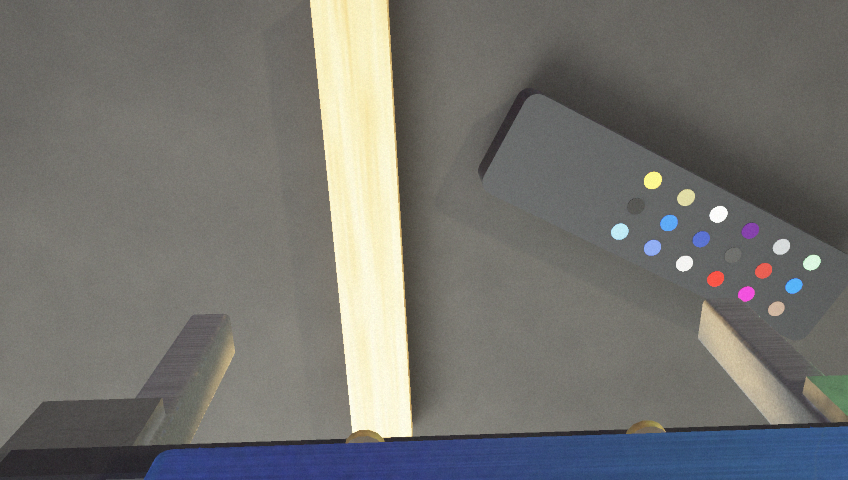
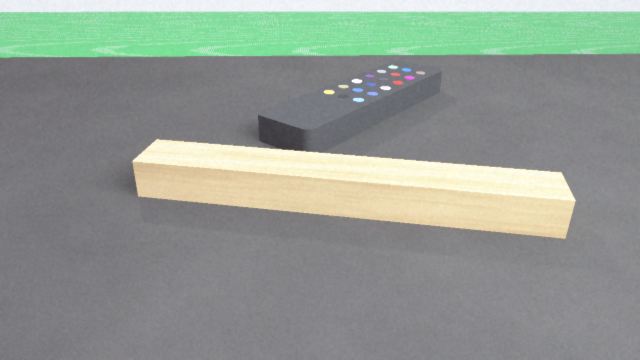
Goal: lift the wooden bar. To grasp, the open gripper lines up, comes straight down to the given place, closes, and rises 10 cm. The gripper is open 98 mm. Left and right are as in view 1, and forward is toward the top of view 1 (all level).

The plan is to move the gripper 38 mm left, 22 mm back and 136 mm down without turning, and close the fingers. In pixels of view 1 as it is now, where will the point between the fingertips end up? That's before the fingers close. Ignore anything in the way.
(349, 216)

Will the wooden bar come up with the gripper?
Yes
